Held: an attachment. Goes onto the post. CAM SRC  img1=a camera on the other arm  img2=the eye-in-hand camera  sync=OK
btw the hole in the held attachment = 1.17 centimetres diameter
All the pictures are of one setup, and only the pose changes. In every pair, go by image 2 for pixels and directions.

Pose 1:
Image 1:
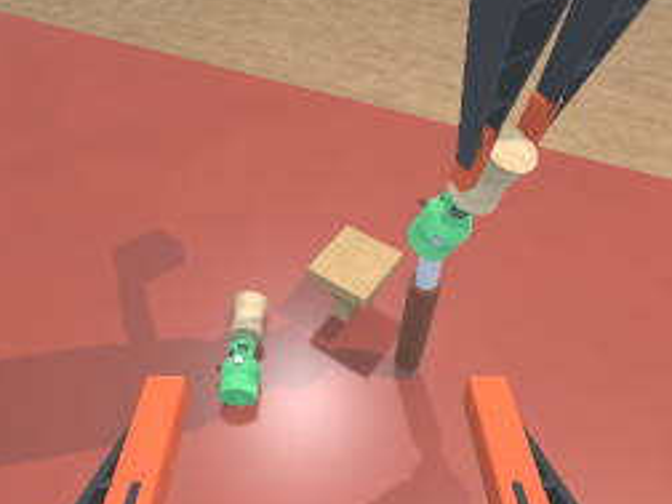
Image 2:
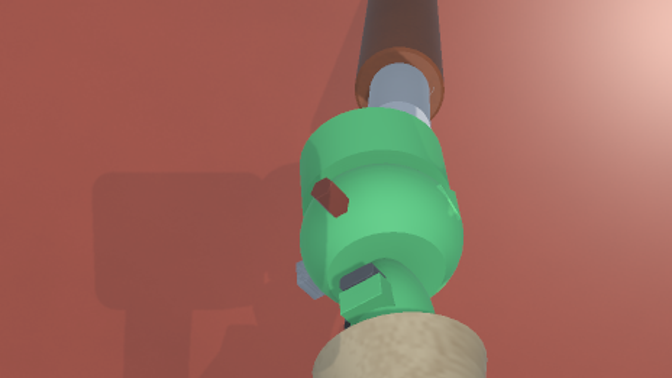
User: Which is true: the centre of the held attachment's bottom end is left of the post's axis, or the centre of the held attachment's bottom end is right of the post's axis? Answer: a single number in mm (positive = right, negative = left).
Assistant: -3.9

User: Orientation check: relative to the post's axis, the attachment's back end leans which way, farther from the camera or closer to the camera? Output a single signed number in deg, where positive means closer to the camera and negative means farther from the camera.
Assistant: -18

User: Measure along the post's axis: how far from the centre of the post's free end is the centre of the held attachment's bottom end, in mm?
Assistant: 13.1 mm

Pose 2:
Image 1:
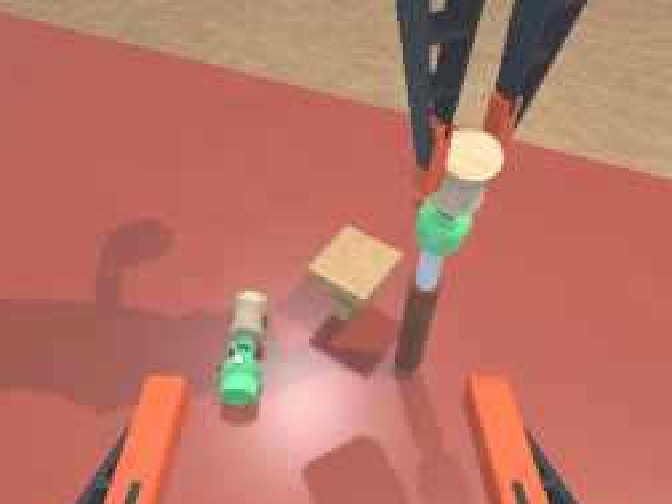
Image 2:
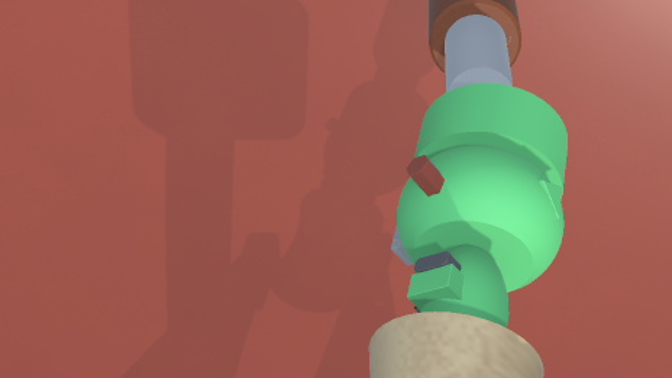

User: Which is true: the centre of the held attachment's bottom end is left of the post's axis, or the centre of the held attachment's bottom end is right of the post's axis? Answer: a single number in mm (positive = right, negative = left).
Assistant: 1.6

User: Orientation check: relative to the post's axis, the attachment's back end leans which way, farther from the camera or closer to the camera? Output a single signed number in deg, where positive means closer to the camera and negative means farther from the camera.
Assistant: -14

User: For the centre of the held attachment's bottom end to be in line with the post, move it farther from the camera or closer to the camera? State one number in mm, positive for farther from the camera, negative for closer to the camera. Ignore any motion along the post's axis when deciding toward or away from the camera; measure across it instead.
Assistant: 0.6

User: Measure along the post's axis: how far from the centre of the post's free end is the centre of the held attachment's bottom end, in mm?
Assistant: 13.5 mm

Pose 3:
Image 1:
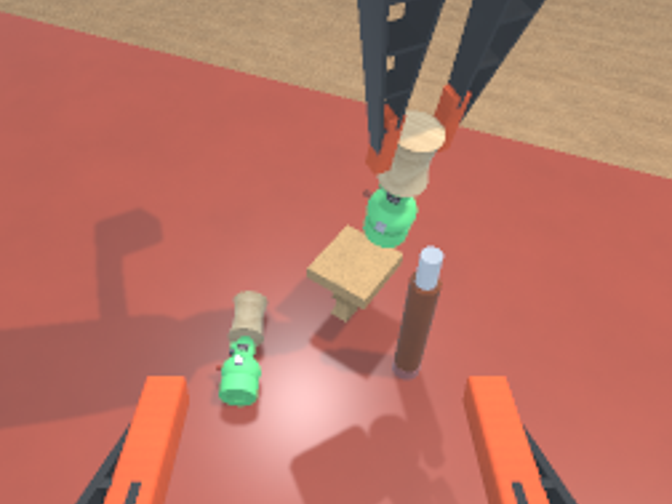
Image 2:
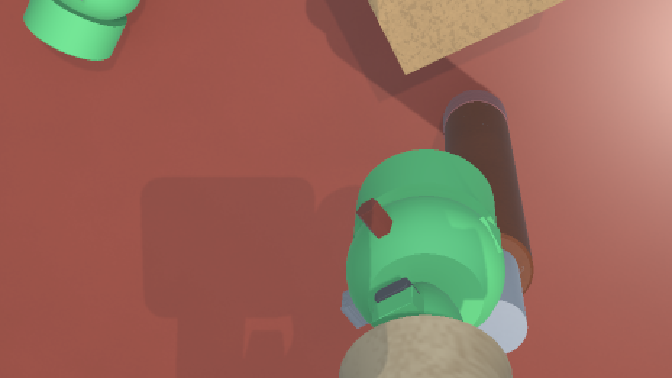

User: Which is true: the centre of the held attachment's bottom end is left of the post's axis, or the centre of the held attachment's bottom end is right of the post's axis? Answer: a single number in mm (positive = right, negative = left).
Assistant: -10.6

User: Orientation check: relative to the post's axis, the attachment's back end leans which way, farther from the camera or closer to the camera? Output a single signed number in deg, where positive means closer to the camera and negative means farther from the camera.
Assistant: -10

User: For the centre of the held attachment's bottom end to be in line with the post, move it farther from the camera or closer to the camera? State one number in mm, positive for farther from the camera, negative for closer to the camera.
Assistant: 23.9

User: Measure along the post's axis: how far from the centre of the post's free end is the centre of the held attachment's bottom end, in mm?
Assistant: 2.0 mm

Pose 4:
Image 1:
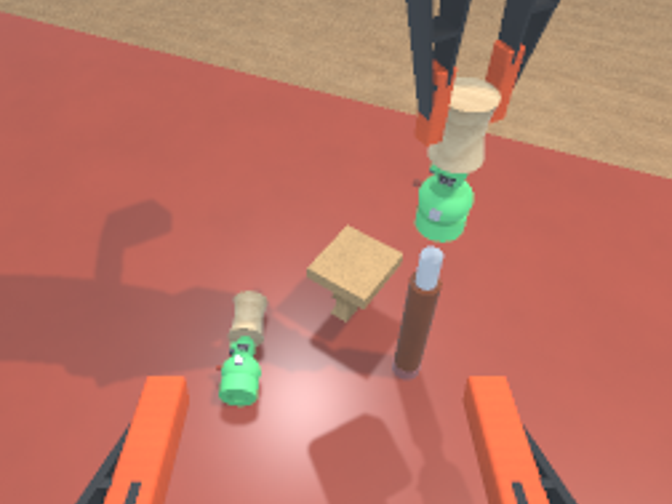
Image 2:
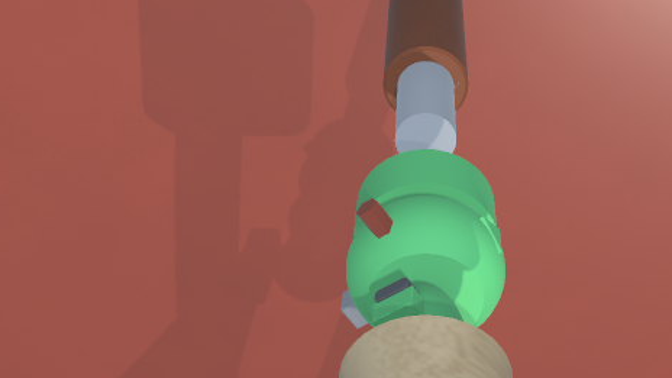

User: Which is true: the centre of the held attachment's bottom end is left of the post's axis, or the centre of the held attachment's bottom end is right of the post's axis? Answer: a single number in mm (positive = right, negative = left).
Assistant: 0.0

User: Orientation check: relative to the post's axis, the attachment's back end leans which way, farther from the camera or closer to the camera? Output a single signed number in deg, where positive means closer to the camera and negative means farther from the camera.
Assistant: 0

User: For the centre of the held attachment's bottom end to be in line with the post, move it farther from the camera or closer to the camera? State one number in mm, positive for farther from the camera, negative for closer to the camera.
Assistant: 0.0

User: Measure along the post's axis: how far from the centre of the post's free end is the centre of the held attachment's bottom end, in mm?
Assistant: 21.3 mm

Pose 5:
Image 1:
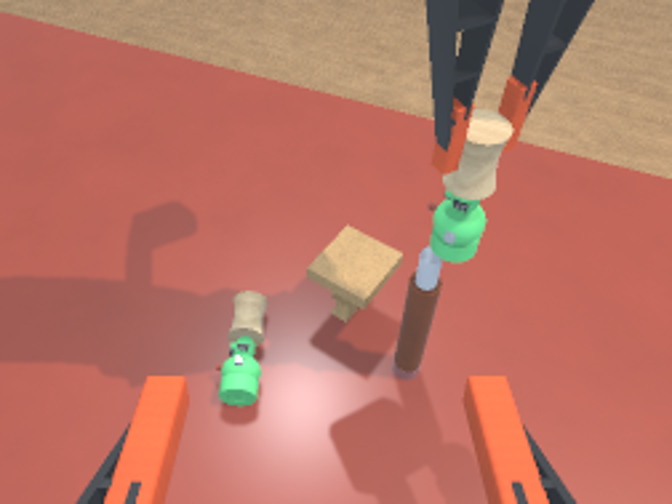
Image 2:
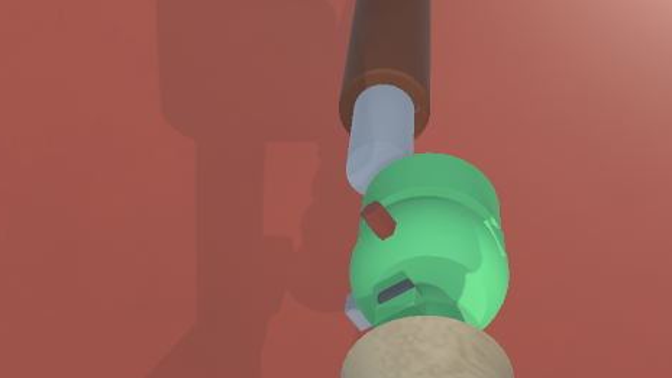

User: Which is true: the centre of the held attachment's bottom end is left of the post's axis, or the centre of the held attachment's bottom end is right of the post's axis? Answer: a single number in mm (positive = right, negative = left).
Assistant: 8.5

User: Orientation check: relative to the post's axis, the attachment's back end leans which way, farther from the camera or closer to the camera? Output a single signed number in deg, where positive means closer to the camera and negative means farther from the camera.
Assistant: 0

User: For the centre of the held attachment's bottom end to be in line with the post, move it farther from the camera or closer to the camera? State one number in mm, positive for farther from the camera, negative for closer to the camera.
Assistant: -3.2

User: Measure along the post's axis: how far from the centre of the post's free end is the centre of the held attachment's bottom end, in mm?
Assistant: 6.4 mm
